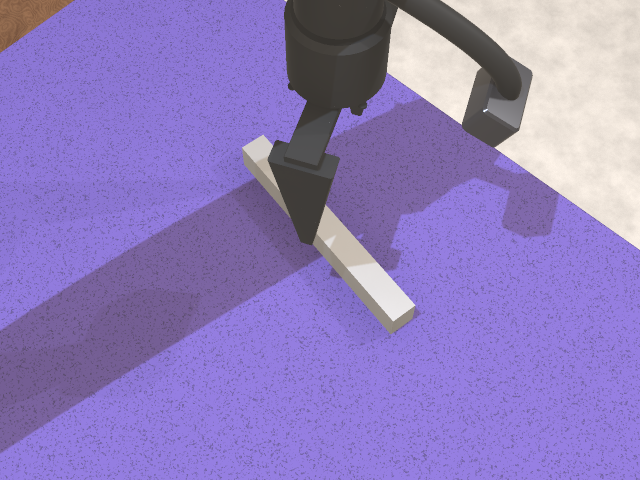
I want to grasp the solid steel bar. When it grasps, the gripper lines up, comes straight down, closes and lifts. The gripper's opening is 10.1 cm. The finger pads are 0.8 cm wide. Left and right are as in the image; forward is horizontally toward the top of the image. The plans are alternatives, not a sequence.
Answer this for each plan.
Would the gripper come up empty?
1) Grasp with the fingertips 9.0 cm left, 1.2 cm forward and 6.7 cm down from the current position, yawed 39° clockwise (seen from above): Yes
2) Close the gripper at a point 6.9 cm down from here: Yes
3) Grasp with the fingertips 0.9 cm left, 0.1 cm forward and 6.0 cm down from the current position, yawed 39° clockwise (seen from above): No
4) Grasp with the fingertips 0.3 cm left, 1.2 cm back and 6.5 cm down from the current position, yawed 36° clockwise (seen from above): No
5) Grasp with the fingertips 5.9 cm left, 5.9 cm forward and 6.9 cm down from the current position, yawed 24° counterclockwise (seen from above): Yes
